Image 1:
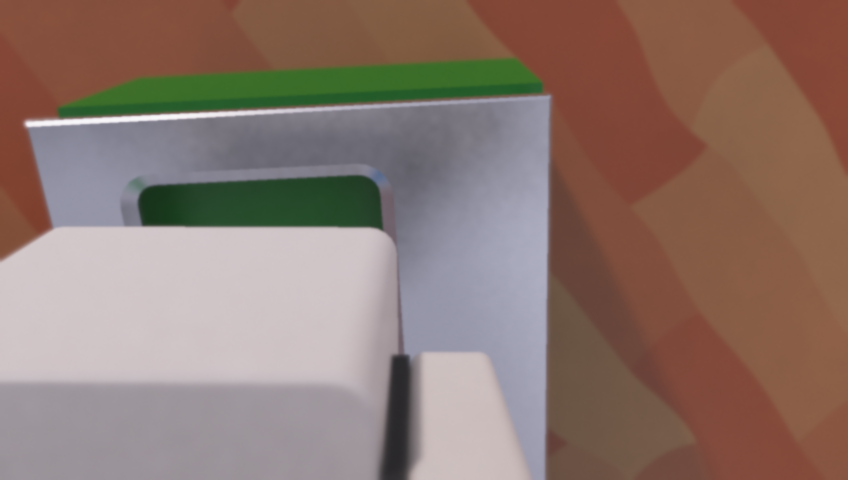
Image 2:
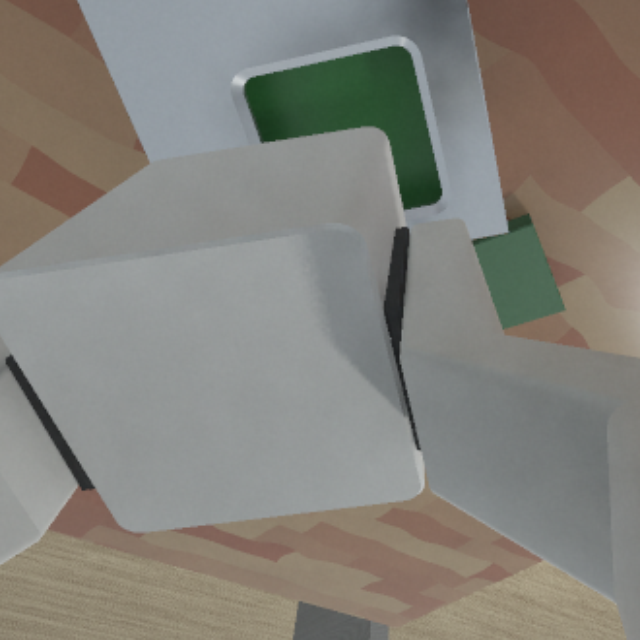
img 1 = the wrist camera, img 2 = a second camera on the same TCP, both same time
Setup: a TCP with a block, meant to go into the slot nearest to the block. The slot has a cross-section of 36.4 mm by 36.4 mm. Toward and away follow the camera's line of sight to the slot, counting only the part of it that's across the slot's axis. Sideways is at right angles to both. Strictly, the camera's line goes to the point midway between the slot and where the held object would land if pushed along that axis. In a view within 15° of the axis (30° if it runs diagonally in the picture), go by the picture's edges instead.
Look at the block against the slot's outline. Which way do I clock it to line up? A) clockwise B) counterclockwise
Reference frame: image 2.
B
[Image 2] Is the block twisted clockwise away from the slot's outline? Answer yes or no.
Yes
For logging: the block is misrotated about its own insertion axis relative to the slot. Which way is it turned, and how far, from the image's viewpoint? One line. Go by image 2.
clockwise 3 degrees
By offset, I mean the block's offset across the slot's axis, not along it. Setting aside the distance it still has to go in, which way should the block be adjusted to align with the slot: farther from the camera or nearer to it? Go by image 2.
Nearer
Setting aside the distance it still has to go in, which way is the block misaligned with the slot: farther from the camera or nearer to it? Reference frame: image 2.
Farther
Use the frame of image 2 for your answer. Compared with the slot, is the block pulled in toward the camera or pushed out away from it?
Pushed out
